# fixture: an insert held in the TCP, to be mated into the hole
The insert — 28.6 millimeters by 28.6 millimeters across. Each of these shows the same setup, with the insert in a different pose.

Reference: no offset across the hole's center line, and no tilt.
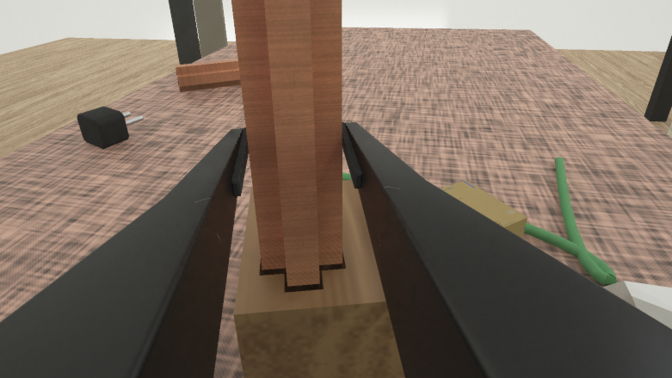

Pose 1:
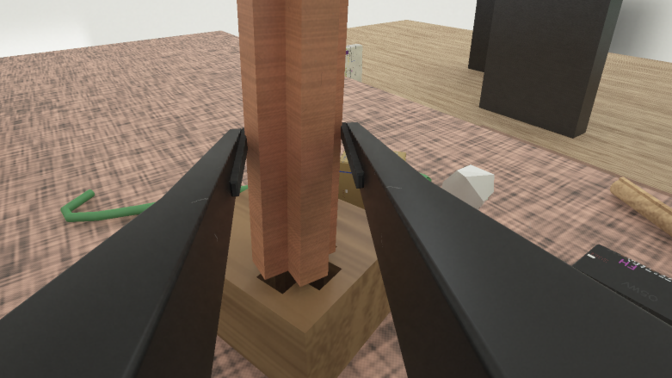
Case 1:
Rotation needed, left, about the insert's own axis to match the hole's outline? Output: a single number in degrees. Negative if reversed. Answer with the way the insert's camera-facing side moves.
-20

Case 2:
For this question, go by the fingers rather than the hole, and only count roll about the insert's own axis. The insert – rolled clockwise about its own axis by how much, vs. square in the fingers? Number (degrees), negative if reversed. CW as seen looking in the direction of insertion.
-27

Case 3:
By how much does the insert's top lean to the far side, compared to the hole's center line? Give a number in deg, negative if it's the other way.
0

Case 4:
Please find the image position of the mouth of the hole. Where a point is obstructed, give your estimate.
(298, 261)

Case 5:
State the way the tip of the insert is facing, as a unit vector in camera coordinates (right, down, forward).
[-0.03, 0.90, 0.43]

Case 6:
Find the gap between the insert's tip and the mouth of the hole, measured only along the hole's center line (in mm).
3

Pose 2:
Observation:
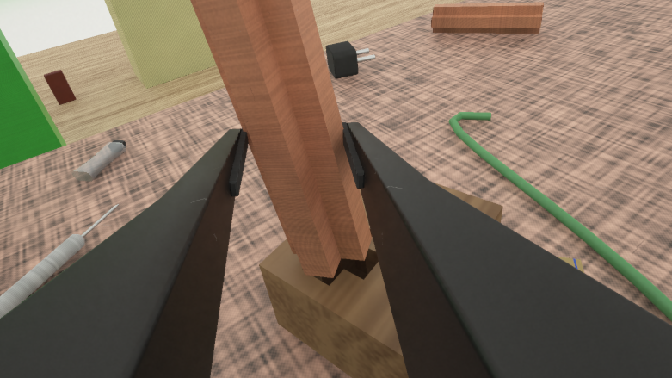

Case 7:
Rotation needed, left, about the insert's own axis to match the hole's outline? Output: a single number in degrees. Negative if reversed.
19

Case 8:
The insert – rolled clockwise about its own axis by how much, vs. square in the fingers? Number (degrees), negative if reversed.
25

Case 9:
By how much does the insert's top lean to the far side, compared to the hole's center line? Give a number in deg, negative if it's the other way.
3

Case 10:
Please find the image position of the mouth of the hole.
(340, 250)

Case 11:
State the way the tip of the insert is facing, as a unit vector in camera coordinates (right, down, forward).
[0.25, 0.83, 0.49]

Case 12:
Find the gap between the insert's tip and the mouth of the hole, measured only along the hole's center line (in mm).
5

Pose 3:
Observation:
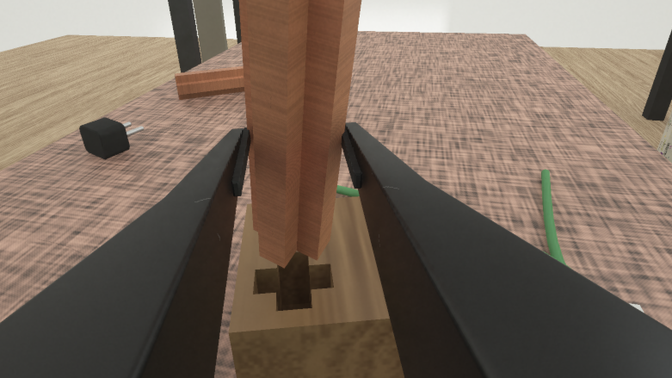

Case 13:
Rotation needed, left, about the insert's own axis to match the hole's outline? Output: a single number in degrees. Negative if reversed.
-32

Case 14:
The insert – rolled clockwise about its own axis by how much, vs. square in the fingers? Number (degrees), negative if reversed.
32

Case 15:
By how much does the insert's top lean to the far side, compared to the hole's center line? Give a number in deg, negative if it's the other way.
-14

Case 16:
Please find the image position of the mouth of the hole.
(293, 278)

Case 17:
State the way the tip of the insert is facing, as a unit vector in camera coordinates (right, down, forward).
[-0.07, 0.77, 0.64]

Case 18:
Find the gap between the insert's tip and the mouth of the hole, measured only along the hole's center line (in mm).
15

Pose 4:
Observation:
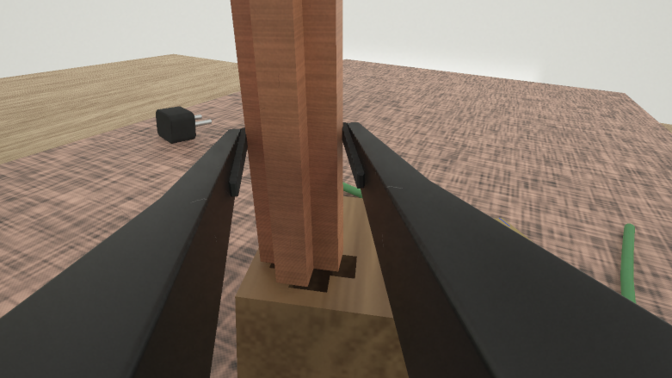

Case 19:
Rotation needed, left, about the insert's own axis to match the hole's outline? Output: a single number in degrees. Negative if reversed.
-4

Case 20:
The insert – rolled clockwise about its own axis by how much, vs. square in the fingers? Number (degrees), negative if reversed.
17

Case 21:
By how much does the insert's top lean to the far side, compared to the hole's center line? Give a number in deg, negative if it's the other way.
-5

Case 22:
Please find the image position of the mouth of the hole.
(314, 261)

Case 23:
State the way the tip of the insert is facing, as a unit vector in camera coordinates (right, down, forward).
[0.02, 0.90, 0.43]

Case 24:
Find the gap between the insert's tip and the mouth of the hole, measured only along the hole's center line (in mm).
2

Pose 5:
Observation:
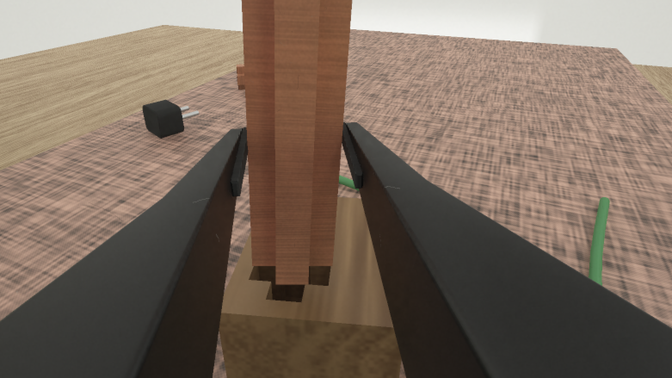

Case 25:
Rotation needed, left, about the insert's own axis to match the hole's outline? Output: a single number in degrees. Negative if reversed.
9

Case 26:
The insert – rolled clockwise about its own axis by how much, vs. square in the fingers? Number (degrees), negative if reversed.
2

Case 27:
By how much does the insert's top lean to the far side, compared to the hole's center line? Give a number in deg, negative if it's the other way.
-1

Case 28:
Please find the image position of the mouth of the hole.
(291, 270)

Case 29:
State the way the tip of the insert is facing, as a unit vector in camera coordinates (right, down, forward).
[-0.05, 0.90, 0.44]

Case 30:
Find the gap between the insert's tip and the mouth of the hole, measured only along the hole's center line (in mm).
12

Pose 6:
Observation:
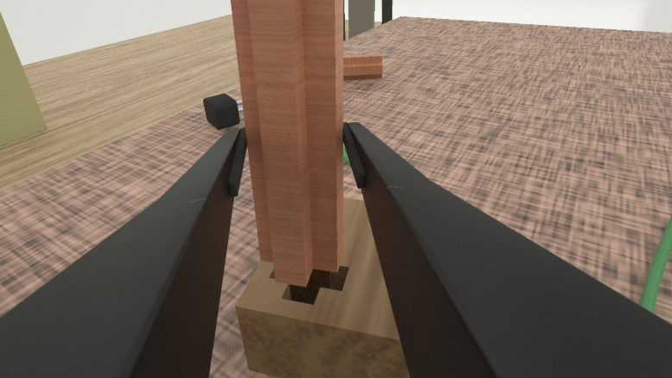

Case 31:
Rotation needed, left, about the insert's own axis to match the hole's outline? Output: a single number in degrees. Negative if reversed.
2

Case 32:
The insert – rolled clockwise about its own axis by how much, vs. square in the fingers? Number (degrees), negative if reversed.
19

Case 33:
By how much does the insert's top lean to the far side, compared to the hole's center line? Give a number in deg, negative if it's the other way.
2

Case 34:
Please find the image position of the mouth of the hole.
(309, 272)

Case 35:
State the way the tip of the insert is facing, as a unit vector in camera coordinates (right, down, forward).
[0.02, 0.90, 0.43]

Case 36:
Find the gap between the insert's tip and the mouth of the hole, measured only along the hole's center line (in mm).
19
